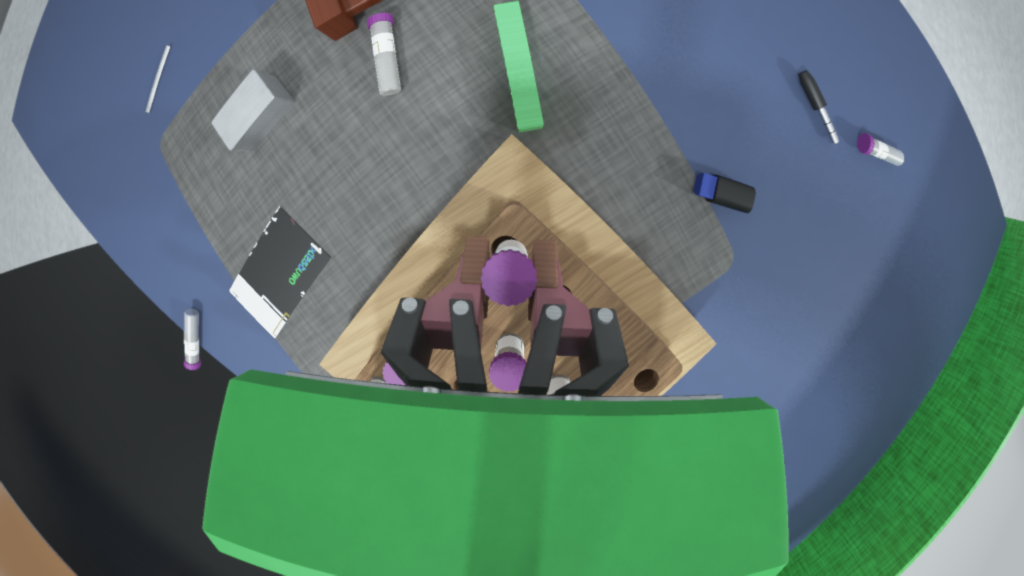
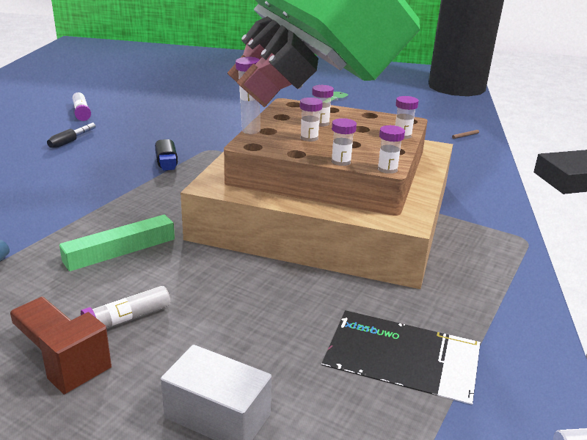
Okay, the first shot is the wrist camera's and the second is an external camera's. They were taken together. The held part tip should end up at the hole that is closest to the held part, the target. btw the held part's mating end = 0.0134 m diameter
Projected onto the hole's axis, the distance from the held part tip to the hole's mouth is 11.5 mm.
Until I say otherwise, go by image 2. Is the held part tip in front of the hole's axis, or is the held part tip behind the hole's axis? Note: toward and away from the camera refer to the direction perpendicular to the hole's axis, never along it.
Behind

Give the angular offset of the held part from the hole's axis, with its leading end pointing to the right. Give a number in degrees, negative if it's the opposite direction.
3.1

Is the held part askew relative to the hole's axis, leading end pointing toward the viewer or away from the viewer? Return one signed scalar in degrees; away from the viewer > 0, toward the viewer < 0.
1.1

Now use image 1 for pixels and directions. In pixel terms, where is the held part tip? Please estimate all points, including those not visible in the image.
(511, 255)

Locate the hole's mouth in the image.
(505, 250)

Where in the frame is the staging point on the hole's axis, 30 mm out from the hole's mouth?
(503, 265)

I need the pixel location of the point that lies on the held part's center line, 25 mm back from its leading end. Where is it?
(510, 264)

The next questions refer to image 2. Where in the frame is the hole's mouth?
(253, 147)

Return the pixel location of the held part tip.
(251, 131)

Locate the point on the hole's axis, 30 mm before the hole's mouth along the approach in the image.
(253, 108)

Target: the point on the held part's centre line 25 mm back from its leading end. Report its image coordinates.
(249, 98)

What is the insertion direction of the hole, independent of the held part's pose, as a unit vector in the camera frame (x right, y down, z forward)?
[-0.04, 0.87, 0.50]

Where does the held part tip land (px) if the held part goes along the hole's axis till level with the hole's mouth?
(251, 145)

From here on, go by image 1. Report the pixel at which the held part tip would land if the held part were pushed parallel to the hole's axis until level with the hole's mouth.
(511, 250)
